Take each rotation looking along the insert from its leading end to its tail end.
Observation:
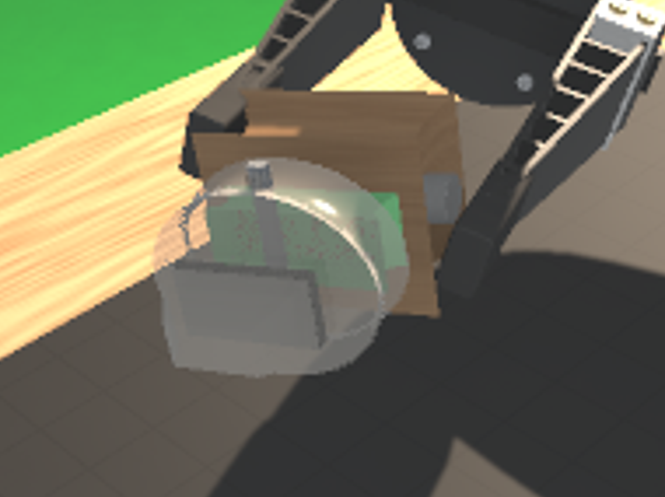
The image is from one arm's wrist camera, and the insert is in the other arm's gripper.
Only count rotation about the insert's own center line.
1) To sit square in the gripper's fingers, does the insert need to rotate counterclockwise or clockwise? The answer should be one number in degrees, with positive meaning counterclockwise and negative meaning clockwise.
-22.9
